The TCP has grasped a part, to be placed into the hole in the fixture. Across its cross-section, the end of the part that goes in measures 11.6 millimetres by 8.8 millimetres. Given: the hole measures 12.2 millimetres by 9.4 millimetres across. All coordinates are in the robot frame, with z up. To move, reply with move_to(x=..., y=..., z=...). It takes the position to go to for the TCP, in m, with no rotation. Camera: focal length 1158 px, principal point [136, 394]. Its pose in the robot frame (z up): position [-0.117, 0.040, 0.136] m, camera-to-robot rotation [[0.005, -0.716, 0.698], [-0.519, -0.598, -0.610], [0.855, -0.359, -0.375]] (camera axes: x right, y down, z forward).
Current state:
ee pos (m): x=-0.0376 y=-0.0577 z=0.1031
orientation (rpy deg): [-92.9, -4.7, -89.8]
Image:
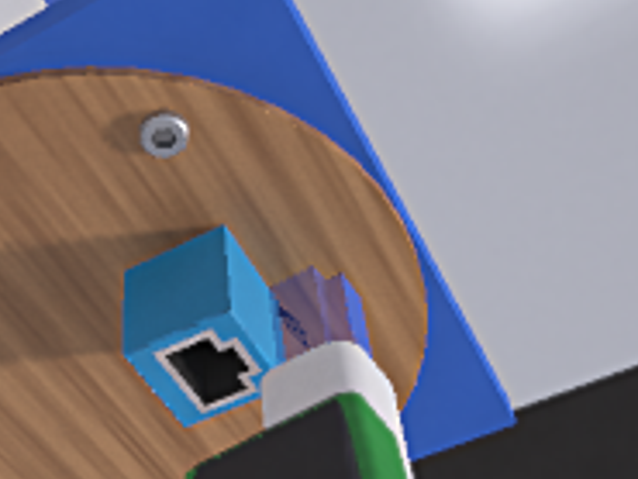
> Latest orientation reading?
[-92.9, -4.7, -89.8]

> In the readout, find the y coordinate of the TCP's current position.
-0.0577 m

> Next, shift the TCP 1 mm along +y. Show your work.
Now at x=-0.0376 y=-0.0577 z=0.1031
Move by x=0.0000 y=0.0010 z=0.0000
x: -0.0376 + 0.0000 = -0.0376
y: -0.0577 + 0.0010 = -0.0567
z: 0.1031 + 0.0000 = 0.1031
Answer: move_to(x=-0.0376, y=-0.0567, z=0.1031)
